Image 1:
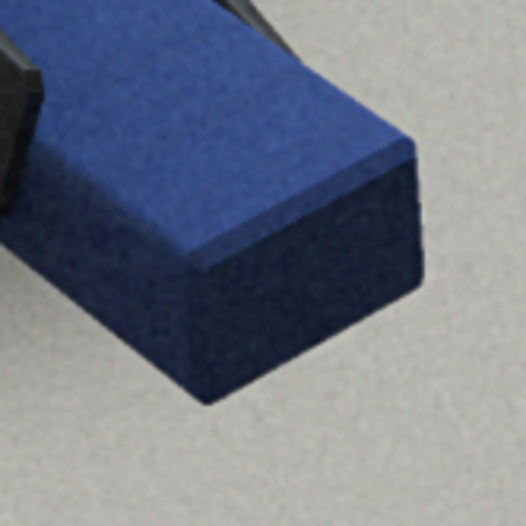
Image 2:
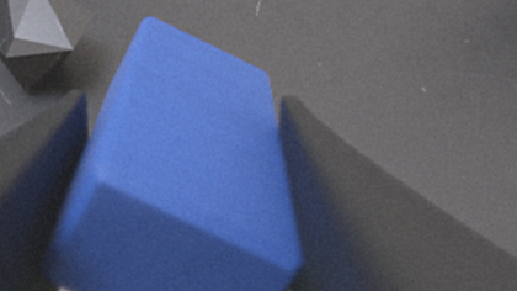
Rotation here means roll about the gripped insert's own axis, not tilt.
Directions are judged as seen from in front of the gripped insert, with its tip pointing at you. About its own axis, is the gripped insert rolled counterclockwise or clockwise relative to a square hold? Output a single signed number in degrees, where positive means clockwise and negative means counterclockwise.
-26.2
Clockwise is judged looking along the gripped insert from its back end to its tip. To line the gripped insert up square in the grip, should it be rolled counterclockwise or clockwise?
Counterclockwise
